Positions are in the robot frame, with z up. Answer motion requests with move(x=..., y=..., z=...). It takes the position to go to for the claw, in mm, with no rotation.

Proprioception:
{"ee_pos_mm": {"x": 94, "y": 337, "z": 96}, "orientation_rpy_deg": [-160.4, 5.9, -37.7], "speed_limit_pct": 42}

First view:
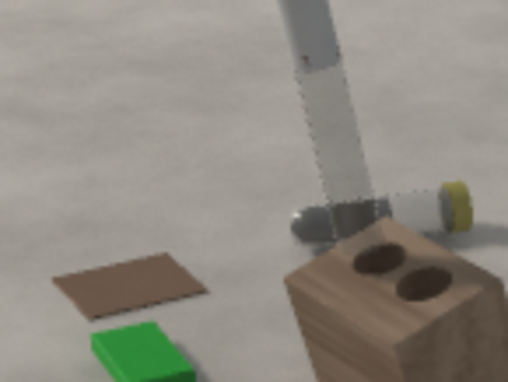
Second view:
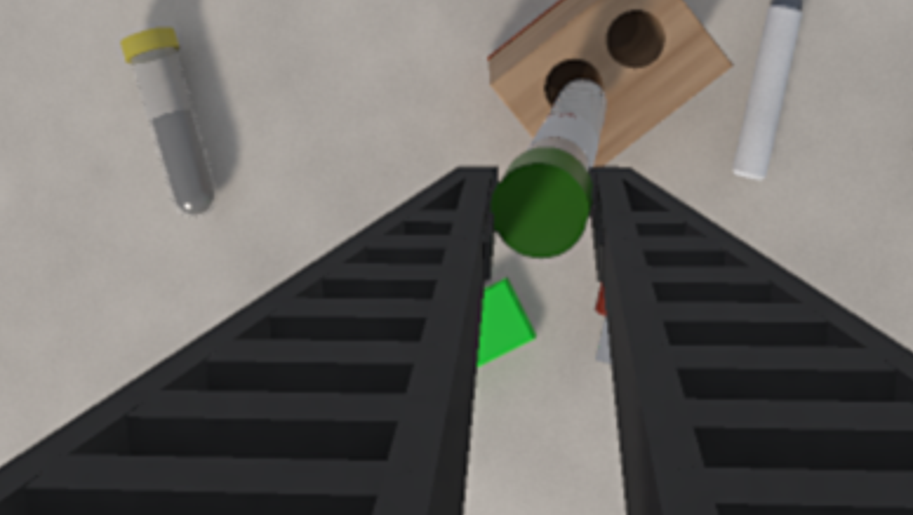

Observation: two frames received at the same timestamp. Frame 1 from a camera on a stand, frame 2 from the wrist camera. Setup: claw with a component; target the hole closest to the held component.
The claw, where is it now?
{"x": 94, "y": 337, "z": 96}
